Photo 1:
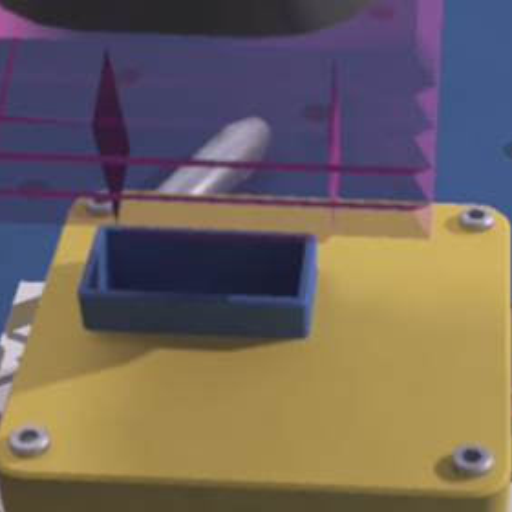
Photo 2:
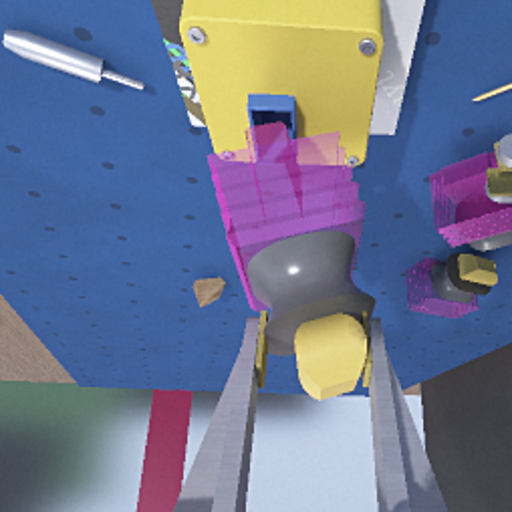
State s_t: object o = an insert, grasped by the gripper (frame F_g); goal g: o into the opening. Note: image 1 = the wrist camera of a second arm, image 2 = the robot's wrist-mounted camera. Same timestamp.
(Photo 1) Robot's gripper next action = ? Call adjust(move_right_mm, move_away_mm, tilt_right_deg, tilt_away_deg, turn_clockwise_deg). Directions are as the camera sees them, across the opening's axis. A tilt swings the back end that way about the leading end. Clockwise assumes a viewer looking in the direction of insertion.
adjust(-5.4, -0.8, 3, 16, 0)

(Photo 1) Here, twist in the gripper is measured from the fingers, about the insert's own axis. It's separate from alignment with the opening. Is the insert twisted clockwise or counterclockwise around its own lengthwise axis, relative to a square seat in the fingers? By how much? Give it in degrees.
0°

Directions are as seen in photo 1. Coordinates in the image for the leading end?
(232, 204)

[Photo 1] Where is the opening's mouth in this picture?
(199, 262)

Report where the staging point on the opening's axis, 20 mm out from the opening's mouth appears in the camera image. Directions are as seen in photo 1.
(188, 146)

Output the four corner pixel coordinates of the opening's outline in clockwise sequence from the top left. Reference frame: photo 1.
(104, 228), (307, 236), (298, 297), (86, 289)

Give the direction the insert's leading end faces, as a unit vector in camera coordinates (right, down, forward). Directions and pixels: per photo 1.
[0.00, 0.48, 0.88]

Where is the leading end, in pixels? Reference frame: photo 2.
(267, 149)

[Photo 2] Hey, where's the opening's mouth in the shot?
(274, 139)

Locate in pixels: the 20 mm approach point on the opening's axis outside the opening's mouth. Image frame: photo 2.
(271, 181)

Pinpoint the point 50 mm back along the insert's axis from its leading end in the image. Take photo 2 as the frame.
(301, 266)

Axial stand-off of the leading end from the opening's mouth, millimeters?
9.4 mm

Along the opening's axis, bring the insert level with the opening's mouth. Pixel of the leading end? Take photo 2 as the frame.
(268, 129)

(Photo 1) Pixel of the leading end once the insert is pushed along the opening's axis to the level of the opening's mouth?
(235, 256)

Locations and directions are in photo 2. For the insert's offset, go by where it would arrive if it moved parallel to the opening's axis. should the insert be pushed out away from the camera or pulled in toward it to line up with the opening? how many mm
pushed out away from the camera, 5.0 mm
